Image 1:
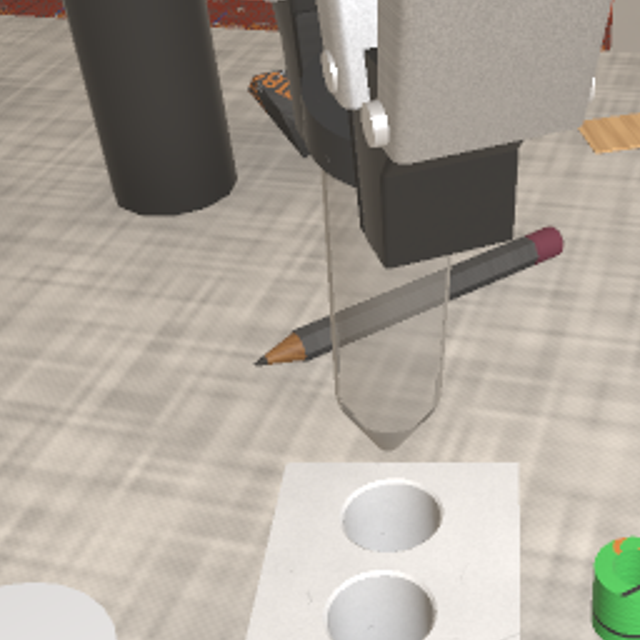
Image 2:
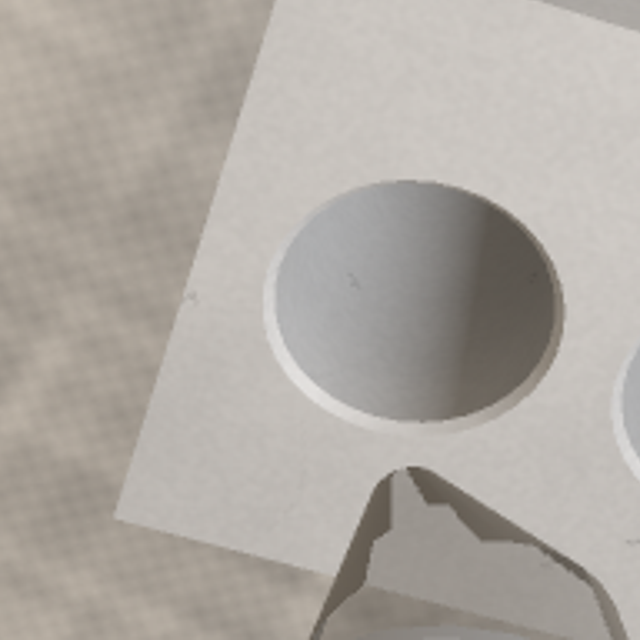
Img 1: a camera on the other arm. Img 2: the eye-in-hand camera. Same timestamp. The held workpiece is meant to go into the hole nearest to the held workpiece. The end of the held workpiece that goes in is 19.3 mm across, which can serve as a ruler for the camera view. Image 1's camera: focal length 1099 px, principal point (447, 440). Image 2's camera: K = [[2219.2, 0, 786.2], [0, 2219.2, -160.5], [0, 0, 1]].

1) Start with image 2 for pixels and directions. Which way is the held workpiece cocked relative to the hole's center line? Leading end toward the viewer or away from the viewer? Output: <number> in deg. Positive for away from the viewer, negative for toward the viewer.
4
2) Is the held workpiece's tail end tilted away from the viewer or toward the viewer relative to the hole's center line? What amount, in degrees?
4 degrees toward
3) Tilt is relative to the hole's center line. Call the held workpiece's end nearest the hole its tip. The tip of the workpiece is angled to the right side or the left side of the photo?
It is angled to the left side.
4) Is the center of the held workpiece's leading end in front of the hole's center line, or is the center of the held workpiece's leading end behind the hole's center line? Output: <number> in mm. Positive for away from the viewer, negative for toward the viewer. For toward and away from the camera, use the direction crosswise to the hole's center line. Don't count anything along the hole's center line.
-1
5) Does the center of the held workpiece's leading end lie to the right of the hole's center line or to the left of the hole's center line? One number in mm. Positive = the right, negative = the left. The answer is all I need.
2
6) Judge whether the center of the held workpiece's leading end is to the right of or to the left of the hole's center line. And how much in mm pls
2 mm right
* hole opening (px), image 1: (391, 514)
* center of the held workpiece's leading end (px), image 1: (388, 440)
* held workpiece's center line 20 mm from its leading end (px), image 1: (388, 379)
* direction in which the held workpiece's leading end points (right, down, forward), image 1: [-0.05, 0.55, 0.83]
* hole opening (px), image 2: (414, 311)
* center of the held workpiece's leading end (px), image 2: (407, 499)
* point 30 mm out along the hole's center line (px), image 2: (354, 591)
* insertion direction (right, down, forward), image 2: [-0.04, -0.37, 0.93]
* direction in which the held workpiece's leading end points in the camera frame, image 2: [-0.32, -0.34, 0.88]
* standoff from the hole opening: 22 mm
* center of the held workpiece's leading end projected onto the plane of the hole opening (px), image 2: (444, 305)
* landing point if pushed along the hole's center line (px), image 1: (396, 520)
